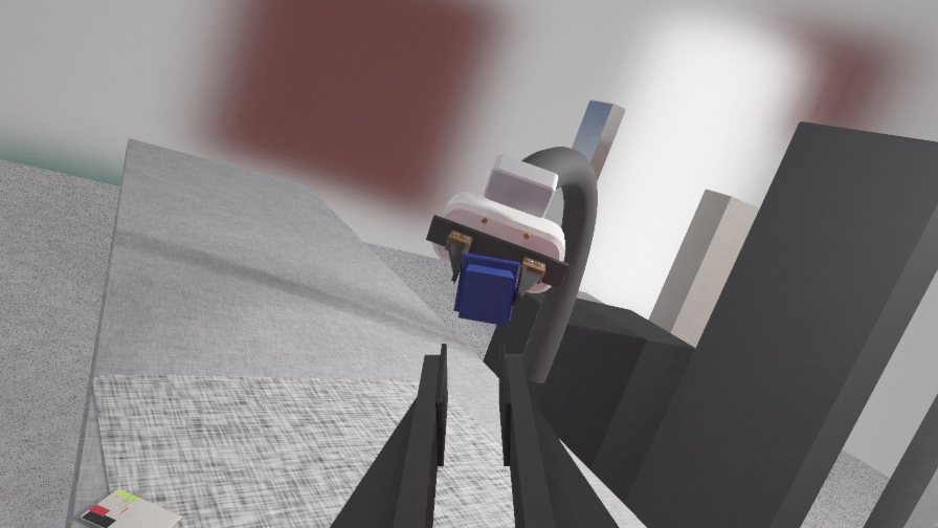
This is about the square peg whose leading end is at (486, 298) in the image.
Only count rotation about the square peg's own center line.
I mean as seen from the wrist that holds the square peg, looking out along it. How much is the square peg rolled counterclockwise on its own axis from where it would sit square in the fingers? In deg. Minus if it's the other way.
-10

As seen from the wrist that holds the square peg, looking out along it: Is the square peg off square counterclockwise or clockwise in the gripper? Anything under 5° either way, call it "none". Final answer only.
Clockwise
